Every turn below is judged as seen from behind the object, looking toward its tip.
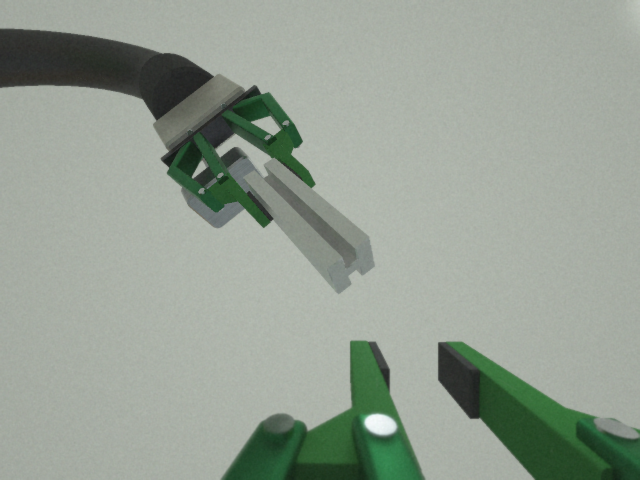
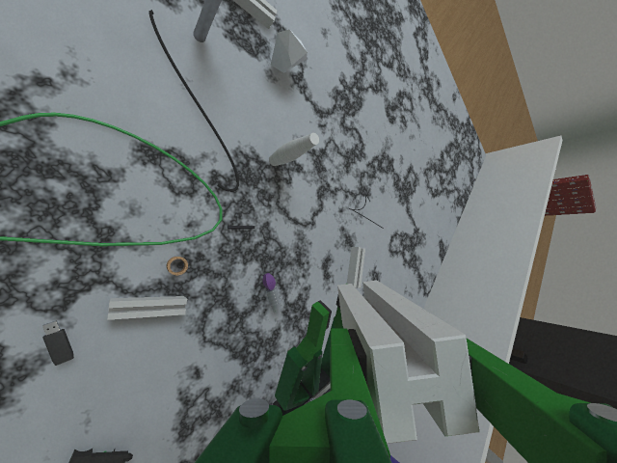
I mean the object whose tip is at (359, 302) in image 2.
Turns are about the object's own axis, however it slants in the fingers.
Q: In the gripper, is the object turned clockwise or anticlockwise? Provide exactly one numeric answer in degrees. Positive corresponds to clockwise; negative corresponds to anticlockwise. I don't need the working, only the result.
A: -8
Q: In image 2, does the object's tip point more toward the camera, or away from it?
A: Away
